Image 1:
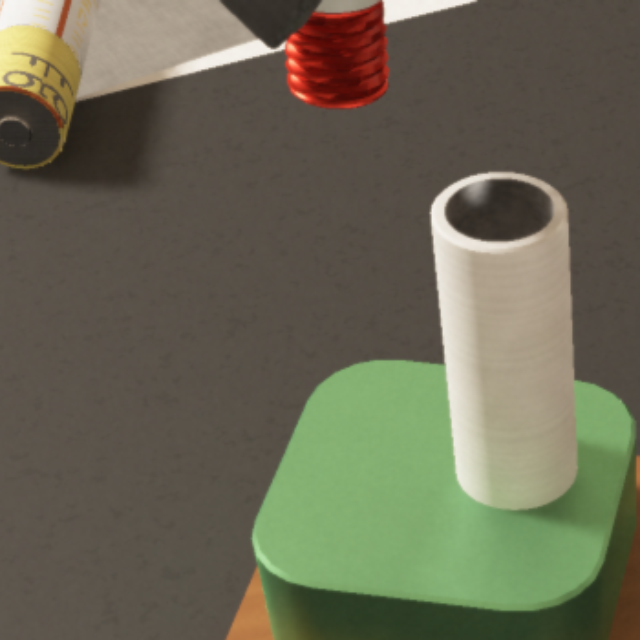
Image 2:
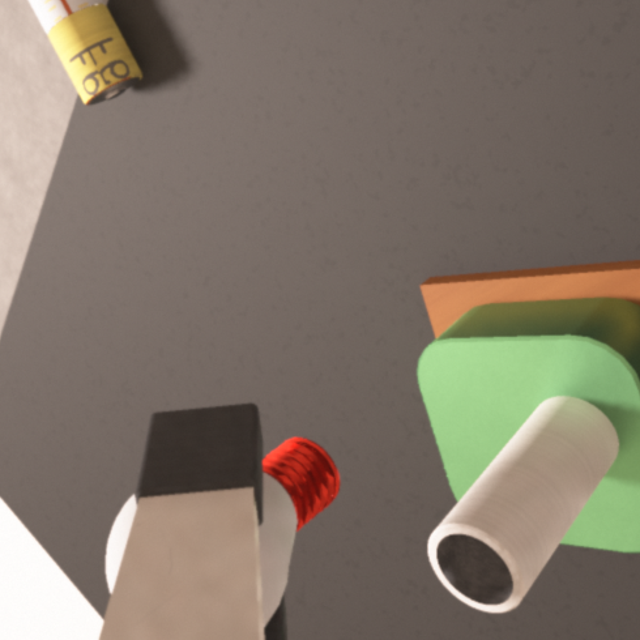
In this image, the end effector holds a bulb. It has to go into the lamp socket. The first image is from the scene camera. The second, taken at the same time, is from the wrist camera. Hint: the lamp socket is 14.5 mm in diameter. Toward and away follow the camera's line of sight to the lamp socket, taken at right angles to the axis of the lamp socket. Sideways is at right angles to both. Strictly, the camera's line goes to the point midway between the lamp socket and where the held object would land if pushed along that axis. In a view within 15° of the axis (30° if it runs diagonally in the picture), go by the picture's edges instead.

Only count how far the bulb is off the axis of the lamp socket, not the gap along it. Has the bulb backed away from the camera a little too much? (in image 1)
Yes

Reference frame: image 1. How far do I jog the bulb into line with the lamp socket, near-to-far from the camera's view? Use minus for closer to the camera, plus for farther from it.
-26.5 mm

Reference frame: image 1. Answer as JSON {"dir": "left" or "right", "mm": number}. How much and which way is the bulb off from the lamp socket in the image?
{"dir": "left", "mm": 19.6}

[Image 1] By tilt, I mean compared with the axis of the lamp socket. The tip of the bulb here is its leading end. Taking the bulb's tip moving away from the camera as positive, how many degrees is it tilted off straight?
-4°

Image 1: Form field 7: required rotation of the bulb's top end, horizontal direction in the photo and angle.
Left, 3°
